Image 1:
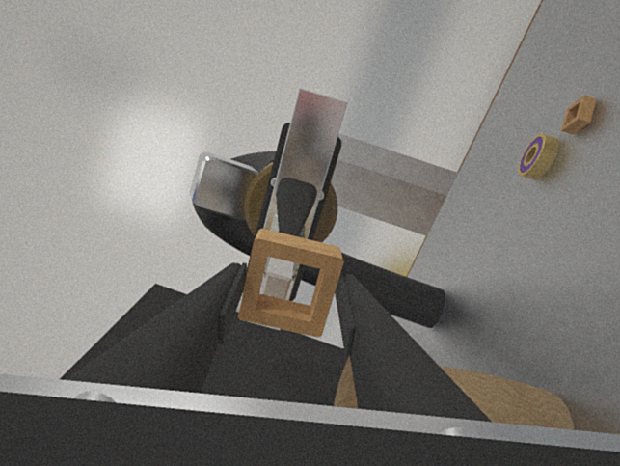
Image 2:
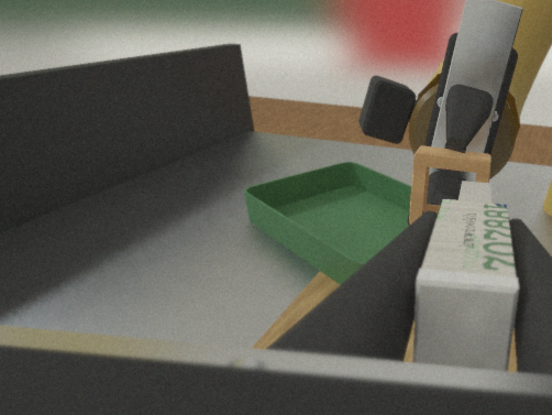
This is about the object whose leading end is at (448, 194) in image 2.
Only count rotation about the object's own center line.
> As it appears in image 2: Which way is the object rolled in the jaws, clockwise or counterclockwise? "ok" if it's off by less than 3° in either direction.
counterclockwise
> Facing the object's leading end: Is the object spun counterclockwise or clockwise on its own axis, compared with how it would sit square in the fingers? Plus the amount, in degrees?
counterclockwise, 8°
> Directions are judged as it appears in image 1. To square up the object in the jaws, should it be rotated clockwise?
no
